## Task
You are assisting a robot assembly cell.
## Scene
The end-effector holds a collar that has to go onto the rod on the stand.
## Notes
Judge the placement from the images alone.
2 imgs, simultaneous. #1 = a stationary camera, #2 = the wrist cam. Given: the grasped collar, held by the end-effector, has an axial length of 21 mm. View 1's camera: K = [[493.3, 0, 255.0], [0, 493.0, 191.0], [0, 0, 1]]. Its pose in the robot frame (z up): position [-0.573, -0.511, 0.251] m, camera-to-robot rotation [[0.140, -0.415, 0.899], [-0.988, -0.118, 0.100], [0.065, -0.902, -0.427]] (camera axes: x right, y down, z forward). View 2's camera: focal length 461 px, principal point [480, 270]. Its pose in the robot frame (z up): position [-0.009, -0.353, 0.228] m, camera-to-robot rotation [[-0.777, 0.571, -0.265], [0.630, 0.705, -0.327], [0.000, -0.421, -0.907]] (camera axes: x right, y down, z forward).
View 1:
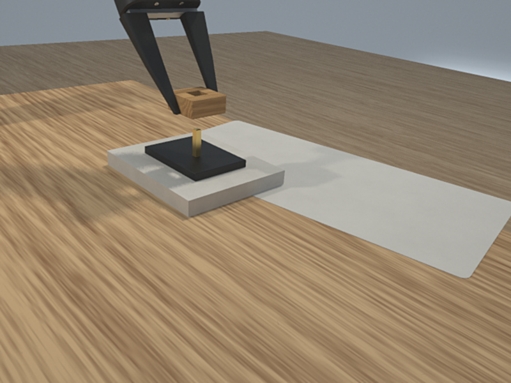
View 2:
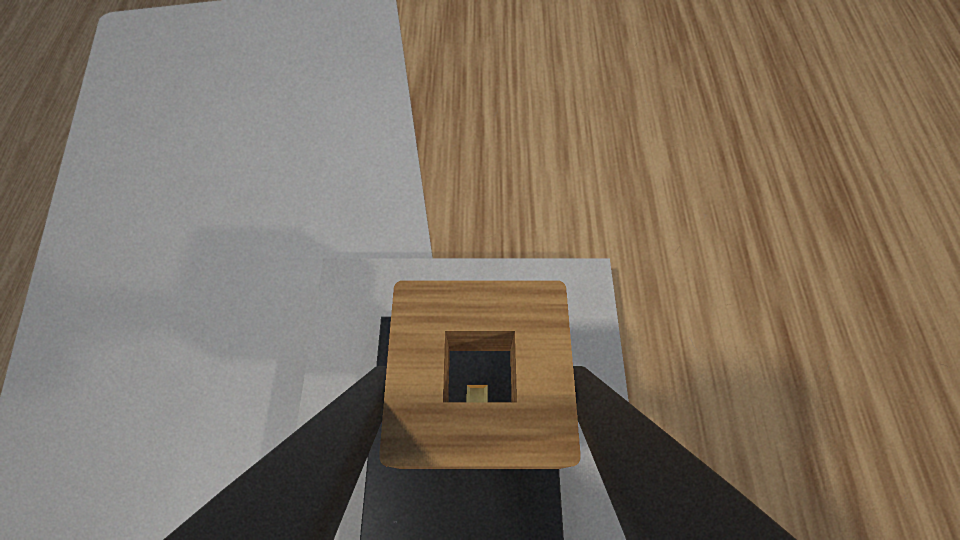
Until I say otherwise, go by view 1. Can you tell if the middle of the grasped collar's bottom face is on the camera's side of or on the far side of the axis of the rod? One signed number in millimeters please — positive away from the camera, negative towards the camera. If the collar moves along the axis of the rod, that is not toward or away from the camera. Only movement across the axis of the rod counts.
-1
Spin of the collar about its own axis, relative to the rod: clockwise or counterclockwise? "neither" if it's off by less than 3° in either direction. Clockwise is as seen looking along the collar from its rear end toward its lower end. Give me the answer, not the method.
neither
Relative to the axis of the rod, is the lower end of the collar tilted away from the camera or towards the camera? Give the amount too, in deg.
0.0°
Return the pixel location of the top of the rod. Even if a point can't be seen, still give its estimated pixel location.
[197, 128]
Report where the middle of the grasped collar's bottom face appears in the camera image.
[196, 110]
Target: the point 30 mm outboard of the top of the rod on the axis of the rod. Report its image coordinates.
[197, 103]
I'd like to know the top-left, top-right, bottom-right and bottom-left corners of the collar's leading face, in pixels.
[167, 108], [200, 103], [226, 113], [192, 119]
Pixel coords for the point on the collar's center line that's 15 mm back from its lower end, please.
[196, 98]
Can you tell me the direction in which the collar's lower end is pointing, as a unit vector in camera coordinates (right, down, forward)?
[-0.07, 0.90, 0.43]
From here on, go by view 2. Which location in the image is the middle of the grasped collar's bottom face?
[479, 381]
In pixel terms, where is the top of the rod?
[477, 395]
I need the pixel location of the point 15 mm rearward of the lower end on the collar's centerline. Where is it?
[480, 370]
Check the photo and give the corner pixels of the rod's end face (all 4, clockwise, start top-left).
[470, 387], [484, 387], [484, 402], [469, 402]
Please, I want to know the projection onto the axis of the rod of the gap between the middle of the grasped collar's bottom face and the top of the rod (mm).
22
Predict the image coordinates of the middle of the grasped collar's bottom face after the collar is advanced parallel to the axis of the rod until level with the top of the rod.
[479, 394]
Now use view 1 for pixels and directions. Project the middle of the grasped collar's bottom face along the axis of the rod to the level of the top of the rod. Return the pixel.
[196, 128]
